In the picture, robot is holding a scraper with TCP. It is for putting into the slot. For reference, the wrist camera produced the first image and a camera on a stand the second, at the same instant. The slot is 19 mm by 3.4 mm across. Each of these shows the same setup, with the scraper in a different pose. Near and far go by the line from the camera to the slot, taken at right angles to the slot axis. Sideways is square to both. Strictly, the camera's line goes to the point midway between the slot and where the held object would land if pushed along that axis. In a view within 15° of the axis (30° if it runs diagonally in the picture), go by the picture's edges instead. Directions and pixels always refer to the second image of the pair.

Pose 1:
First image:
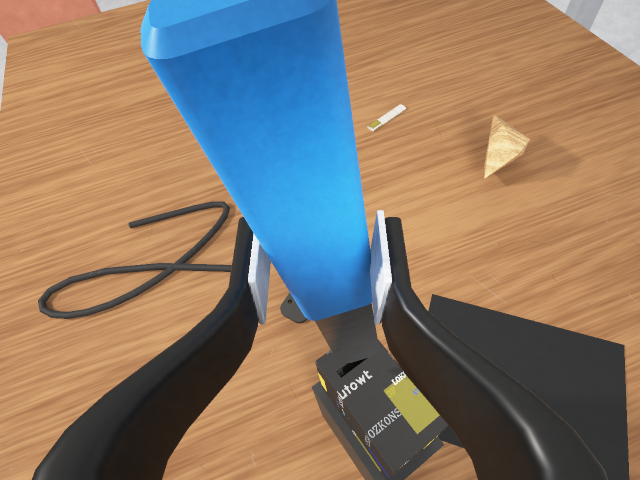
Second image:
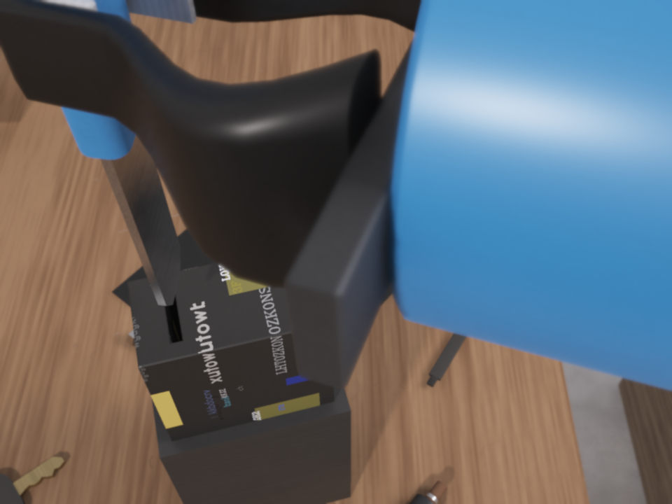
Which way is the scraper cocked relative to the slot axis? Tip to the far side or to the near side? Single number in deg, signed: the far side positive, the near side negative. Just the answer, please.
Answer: 6.4
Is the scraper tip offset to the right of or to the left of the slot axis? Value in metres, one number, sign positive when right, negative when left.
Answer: 0.0027

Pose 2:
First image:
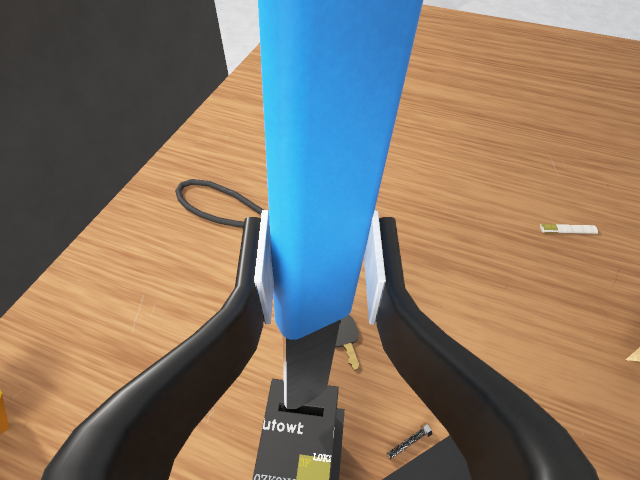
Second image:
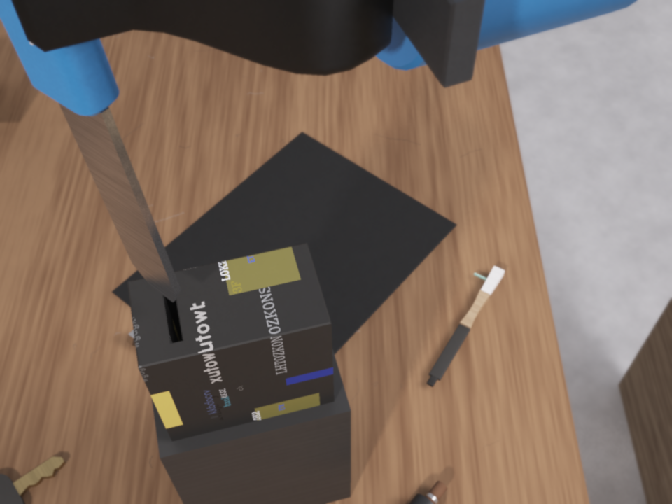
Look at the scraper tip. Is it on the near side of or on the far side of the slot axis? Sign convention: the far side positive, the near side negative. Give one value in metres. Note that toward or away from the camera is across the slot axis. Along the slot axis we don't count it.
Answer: 0.0019
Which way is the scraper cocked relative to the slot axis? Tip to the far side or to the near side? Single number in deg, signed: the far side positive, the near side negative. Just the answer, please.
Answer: -3.4
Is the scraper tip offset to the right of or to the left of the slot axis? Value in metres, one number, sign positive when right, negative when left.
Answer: -0.0004

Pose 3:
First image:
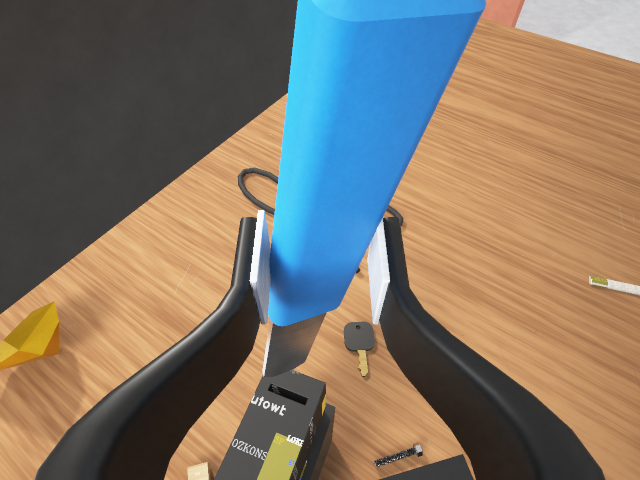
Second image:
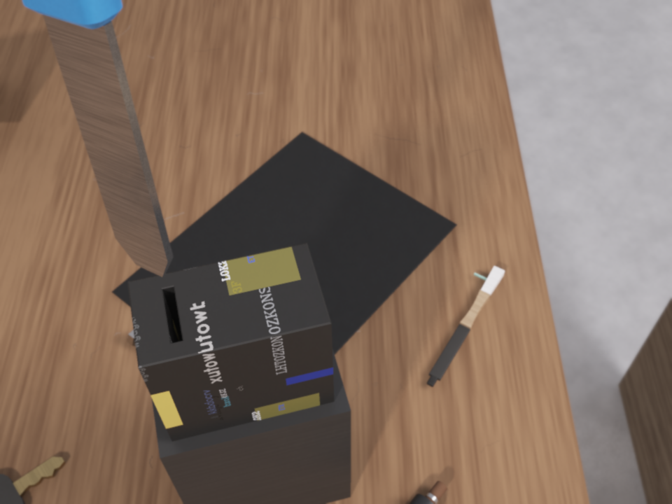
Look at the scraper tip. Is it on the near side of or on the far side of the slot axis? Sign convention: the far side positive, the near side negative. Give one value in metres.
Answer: -0.0012
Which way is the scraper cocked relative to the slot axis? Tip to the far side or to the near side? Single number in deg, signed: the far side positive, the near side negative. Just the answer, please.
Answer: -9.7
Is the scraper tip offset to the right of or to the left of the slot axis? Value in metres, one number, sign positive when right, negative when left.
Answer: -0.0015

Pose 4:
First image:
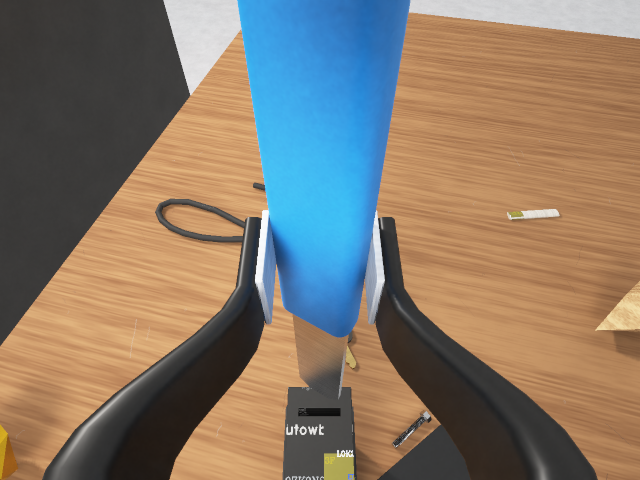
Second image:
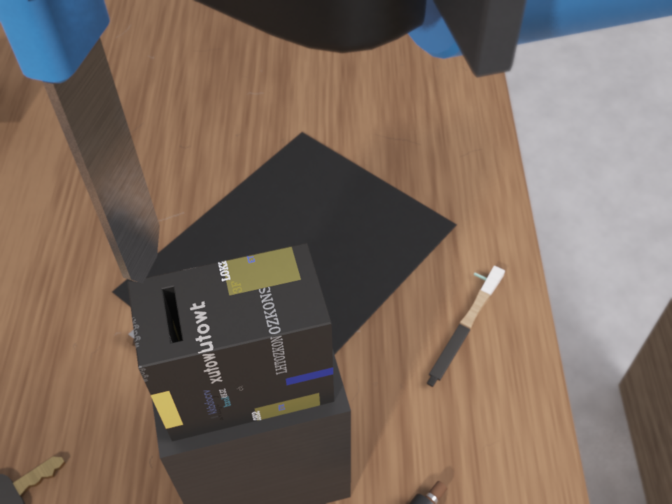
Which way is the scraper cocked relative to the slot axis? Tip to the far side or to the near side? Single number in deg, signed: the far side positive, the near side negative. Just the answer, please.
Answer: 0.0
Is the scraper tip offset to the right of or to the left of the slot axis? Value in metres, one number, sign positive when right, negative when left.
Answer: -0.0020
